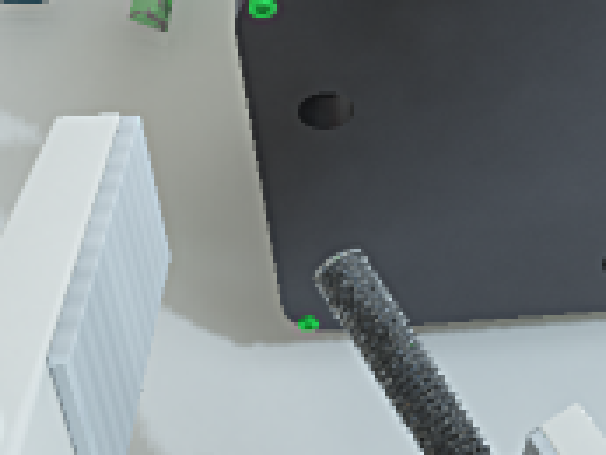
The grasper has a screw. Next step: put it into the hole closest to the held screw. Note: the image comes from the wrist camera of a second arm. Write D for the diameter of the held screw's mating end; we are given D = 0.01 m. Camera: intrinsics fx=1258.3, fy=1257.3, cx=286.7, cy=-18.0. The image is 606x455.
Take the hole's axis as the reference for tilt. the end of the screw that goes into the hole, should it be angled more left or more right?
right

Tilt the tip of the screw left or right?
Right

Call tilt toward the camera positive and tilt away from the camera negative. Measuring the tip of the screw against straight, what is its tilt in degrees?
+8°

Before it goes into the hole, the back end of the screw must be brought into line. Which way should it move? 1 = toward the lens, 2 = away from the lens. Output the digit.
1

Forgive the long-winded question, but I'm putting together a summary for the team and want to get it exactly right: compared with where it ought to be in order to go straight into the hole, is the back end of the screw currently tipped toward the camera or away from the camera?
Away
